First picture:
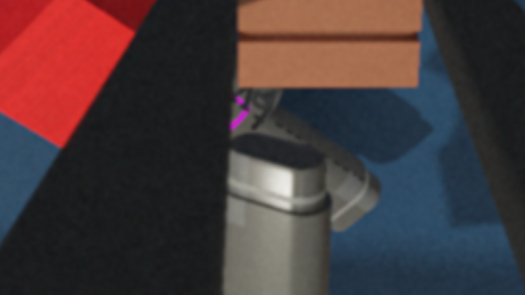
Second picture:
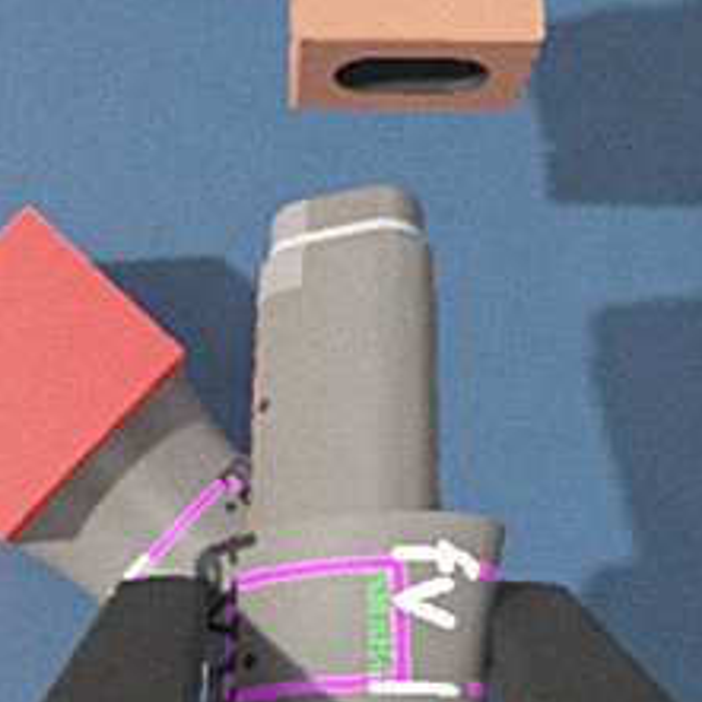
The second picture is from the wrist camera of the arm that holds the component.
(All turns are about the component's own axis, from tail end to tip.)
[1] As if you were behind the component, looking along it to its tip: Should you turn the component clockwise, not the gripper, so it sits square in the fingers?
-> yes

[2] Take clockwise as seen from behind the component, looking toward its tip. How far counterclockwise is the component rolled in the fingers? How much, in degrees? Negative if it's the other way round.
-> 26

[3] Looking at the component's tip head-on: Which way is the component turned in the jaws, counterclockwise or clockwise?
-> clockwise
